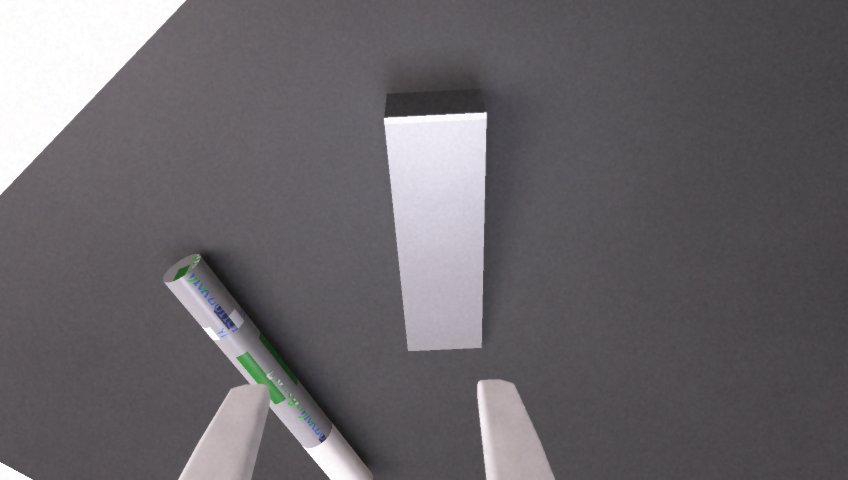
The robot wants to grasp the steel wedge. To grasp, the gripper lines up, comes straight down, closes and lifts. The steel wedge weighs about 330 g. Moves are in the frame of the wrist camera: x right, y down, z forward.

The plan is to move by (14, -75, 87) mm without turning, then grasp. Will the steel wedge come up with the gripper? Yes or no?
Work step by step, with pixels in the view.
Open fingertips: (375, 101) and (496, 99)
Their height above the table: 2 mm
Way in: clear.
The fingers overlap it by 19 mm from their tips.
Width at the pads: 30 mm
Once gripped, the pads press on it head-on.
Weight: about 330 g
Center of mass: (438, 211), 40 mm horizontally from the middle of where it's gripped
The pads can hold that.
Answer: Yes

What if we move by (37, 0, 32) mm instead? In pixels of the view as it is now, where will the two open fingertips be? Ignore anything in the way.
(455, 361) and (620, 358)

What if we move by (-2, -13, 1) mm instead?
(258, 323) and (465, 319)

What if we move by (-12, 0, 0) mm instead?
(204, 392) and (412, 388)

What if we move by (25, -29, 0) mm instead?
(400, 242) and (608, 238)

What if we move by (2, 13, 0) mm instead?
(278, 459) and (486, 455)

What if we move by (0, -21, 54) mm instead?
(317, 270) and (461, 267)
